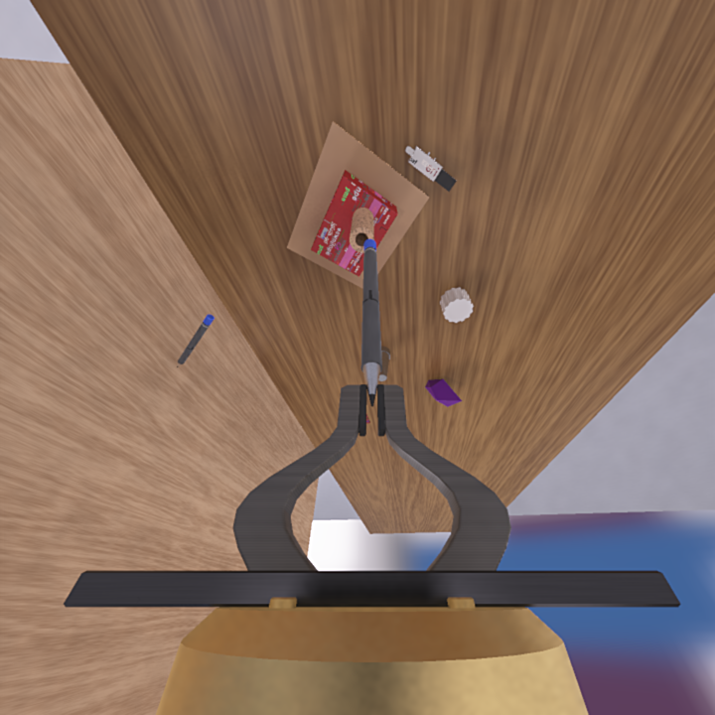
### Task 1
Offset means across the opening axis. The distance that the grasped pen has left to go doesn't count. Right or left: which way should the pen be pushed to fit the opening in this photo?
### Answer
It should be pushed to the left.
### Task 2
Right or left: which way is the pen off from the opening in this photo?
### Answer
It's off to the right.
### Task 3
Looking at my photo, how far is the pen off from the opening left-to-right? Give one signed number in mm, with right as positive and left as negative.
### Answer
+6.1 mm
